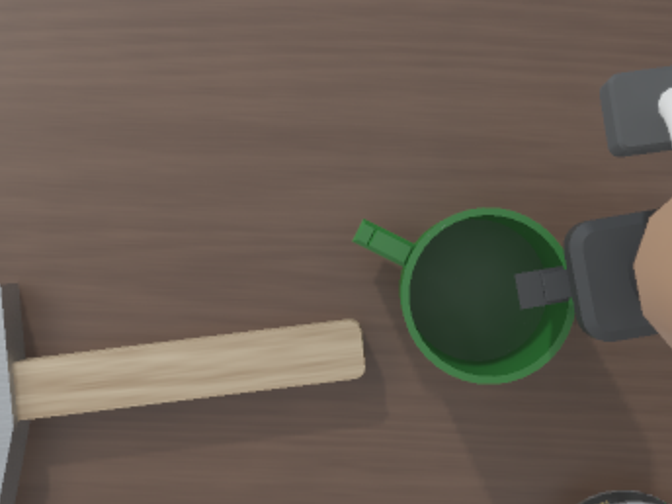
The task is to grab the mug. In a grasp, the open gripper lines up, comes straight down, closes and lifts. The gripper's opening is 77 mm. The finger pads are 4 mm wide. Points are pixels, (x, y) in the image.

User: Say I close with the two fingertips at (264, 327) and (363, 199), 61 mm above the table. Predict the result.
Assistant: The fingers miss it, and close on air.
